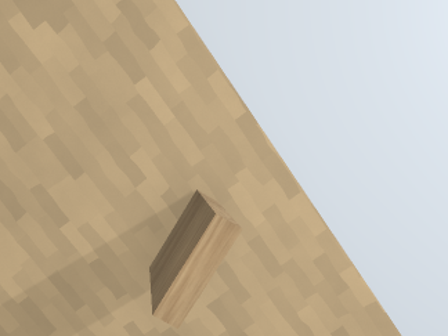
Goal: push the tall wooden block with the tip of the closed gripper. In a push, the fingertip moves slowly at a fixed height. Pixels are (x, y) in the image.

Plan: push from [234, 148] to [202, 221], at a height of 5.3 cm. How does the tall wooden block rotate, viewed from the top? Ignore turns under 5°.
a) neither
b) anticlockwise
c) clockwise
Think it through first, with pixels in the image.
In the image, it goes mostly down.
The center of mass is at [188, 251]. Projected to the push's height, it's at [190, 257].
The push's line passes through the center of mass.
Pushing down, through the center of mass, slides it with almost no turn.
Answer: a
